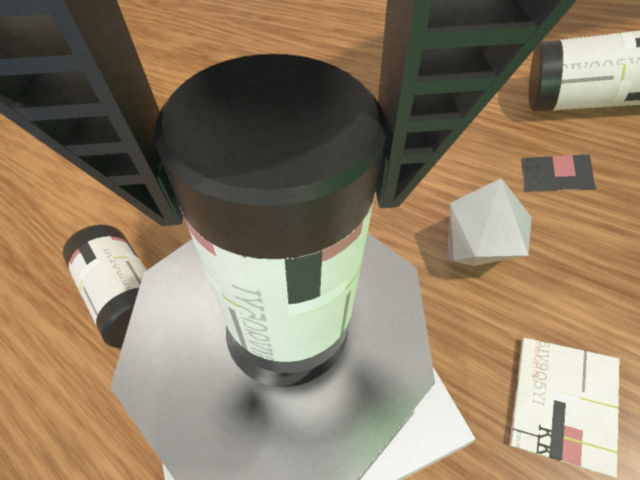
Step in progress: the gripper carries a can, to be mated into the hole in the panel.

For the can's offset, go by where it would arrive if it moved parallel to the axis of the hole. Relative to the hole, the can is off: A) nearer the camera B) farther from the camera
B

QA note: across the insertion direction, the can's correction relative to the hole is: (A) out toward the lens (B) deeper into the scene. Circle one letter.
A

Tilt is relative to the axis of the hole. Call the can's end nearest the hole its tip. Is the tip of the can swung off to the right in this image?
No.

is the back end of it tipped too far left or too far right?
right

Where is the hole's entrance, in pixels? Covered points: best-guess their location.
(287, 324)

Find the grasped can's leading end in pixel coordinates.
(289, 315)

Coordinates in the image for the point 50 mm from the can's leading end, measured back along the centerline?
(283, 241)

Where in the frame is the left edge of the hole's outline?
(226, 338)

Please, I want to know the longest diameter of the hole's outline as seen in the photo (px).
124 px

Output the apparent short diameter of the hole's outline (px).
113 px

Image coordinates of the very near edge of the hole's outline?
(299, 384)

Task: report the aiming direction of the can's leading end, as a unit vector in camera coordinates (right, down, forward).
[-0.04, 0.58, 0.81]

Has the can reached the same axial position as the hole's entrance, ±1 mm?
no

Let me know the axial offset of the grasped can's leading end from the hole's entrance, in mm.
6 mm

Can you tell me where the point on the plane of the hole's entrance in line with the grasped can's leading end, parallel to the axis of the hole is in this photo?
(291, 321)

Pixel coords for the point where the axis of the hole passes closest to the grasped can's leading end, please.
(286, 318)

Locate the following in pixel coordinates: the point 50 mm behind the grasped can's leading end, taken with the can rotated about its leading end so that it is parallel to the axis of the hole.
(275, 242)
